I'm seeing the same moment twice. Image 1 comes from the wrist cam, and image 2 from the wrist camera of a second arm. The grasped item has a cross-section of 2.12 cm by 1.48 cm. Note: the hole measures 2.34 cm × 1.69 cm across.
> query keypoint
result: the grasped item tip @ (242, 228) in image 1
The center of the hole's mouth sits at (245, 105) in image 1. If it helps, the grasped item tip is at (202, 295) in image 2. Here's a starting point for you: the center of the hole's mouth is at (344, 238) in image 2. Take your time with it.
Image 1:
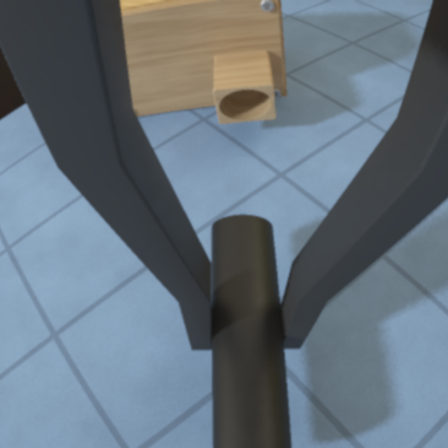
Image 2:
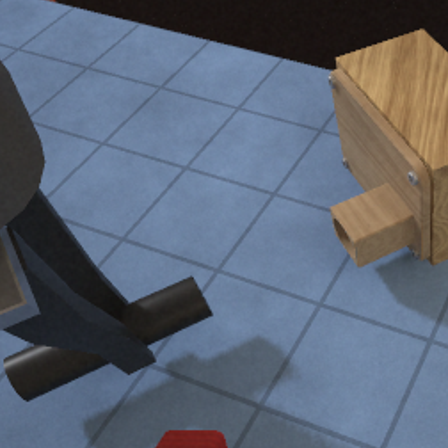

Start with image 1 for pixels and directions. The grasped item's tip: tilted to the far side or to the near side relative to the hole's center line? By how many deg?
0 deg
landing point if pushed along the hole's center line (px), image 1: (237, 107)
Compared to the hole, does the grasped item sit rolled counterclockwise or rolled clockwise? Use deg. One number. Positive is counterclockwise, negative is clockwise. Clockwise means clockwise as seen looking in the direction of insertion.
-9
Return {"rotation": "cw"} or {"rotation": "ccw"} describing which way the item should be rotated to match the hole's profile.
{"rotation": "ccw"}
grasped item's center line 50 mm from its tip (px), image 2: (88, 347)
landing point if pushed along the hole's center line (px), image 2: (341, 234)
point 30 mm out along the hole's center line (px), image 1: (248, 148)
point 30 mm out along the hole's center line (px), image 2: (286, 263)
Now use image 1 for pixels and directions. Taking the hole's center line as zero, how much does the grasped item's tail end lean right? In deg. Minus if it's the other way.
+1
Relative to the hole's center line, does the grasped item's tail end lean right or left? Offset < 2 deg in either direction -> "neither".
neither
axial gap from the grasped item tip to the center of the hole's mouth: 69.2 mm
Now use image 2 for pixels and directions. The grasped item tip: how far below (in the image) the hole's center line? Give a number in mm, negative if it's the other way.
-2.1
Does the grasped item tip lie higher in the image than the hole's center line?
yes
